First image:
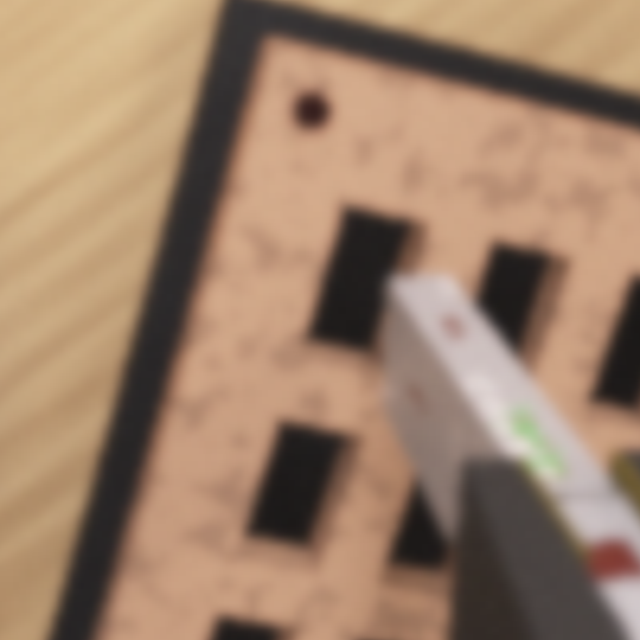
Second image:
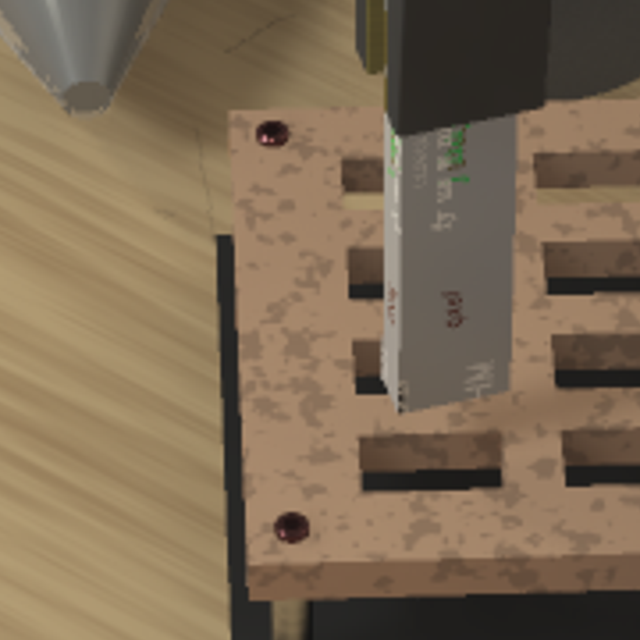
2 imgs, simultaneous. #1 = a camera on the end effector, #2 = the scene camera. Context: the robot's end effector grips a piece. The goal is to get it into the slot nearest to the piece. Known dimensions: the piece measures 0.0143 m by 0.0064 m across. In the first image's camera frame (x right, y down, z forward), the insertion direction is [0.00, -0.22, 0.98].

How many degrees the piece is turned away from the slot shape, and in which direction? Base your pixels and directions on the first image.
15° counterclockwise
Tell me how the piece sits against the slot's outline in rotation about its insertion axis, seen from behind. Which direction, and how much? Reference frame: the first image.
Counterclockwise, 15 degrees
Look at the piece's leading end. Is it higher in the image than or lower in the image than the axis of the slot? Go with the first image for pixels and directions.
lower
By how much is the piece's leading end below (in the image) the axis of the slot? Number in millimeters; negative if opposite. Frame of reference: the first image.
2.9
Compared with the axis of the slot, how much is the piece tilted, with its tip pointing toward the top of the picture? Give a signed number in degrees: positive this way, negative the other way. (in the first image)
0
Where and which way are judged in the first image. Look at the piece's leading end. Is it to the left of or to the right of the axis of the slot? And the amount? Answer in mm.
3.9 mm right
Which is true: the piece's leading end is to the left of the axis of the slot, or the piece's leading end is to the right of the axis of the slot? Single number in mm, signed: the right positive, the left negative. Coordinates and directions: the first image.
3.9
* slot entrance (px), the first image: (363, 290)
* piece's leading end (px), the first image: (414, 341)
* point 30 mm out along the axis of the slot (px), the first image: (426, 393)
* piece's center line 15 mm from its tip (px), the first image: (448, 394)
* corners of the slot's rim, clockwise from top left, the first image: (343, 202), (430, 222), (383, 376), (297, 357)
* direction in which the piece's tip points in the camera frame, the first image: [0.00, -0.22, 0.98]
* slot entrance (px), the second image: (432, 462)
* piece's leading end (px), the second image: (446, 387)
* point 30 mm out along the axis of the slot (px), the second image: (434, 283)
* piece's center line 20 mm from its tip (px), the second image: (448, 267)
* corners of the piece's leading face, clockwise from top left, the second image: (382, 381), (493, 358), (510, 393), (398, 417)
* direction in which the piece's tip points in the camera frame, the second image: [0.02, 0.73, 0.69]
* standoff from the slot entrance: 8.4 mm
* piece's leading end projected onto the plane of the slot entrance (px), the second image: (445, 436)
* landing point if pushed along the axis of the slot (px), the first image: (397, 315)
